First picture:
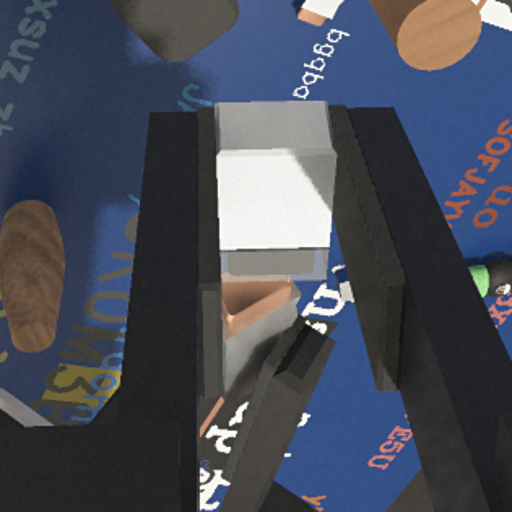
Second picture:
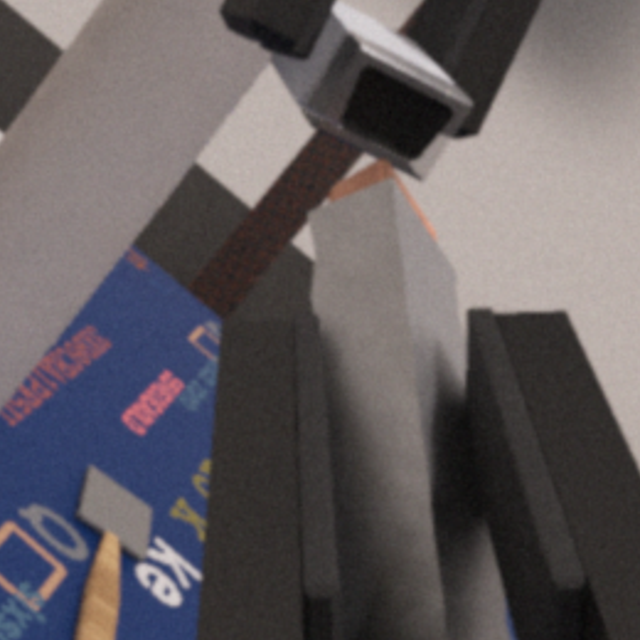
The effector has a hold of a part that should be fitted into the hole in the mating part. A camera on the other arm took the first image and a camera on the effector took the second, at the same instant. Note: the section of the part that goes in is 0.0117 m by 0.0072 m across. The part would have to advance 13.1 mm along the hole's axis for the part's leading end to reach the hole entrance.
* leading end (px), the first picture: [249, 281]
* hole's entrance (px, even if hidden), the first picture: [269, 254]
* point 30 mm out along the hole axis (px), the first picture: [264, 382]
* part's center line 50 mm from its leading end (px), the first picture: [245, 366]
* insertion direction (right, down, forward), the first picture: [0.00, -0.83, -0.56]
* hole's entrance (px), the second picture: [394, 116]
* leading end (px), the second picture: [379, 204]
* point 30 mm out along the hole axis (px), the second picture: [488, 234]
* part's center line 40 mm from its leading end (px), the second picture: [417, 560]
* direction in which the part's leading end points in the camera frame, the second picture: [-0.03, -0.63, 0.78]
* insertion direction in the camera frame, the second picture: [-0.21, -0.35, 0.91]
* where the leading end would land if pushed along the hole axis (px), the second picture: [347, 155]
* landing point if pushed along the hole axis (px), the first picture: [250, 222]

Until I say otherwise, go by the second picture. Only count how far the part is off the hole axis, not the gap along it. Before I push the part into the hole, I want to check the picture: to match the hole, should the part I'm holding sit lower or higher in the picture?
higher

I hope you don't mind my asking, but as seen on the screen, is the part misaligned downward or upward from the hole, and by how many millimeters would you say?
Downward, 4.1 mm

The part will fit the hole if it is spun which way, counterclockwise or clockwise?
counterclockwise

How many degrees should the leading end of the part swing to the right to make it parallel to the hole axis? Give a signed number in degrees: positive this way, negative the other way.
-10

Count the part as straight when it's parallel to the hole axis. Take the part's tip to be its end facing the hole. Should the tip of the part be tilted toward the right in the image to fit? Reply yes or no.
no

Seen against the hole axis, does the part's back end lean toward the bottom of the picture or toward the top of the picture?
down

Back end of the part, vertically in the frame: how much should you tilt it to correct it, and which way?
18°, up
